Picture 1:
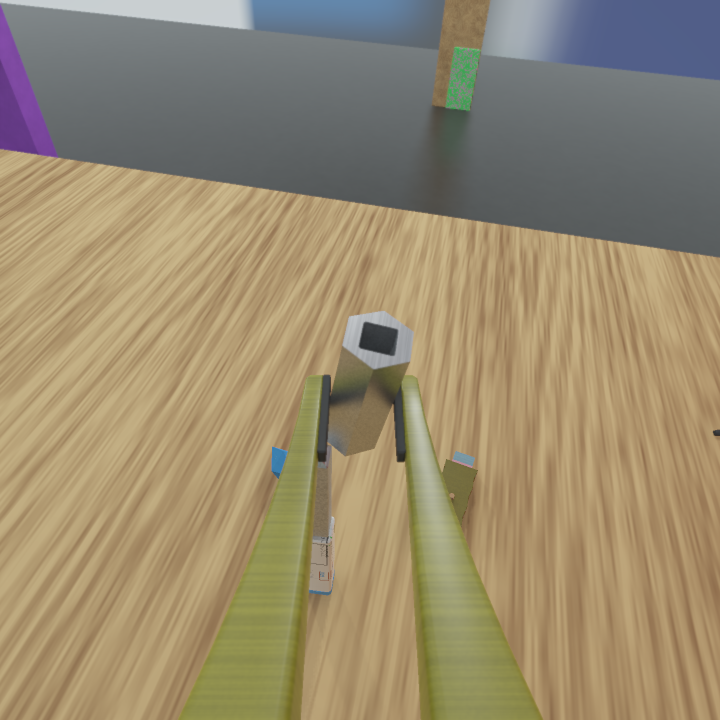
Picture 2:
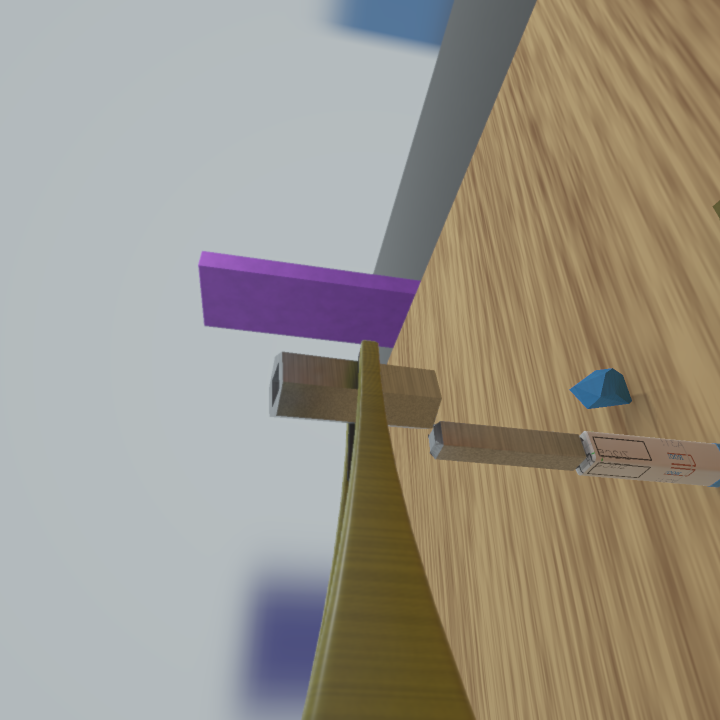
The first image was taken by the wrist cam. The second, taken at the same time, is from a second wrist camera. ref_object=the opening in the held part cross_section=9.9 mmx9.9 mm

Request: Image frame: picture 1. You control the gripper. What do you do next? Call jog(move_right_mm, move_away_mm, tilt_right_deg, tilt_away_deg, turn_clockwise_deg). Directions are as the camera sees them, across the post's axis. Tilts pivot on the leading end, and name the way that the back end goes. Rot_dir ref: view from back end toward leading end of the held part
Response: jog(-11.6, -6.1, -7, 8, -2)
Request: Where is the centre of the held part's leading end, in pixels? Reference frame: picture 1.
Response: (350, 429)
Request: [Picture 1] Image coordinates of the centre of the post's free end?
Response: (316, 451)
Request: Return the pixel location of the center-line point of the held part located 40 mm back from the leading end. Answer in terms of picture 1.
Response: (372, 358)
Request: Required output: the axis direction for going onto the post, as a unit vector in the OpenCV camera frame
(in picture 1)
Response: [-0.04, 0.71, 0.70]
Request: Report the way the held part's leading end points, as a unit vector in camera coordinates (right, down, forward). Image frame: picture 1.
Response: [-0.17, 0.60, 0.78]
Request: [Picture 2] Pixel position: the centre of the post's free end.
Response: (431, 439)
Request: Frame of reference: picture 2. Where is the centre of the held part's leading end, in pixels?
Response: (426, 400)
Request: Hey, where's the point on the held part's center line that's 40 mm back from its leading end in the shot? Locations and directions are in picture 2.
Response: (305, 387)
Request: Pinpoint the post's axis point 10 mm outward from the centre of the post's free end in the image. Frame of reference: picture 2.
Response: (402, 436)
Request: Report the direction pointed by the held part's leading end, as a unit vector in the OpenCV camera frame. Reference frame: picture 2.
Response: [0.94, 0.12, 0.33]
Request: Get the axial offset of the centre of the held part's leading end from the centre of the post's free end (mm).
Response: 4.0 mm
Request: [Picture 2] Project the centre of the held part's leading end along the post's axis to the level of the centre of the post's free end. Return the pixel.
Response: (438, 401)
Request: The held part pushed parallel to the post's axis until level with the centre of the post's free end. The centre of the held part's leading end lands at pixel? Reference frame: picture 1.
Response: (350, 436)
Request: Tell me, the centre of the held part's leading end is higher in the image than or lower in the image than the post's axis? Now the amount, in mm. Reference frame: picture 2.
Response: higher, 12.4 mm
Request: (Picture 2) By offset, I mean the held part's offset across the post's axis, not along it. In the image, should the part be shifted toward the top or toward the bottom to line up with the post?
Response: Toward the bottom
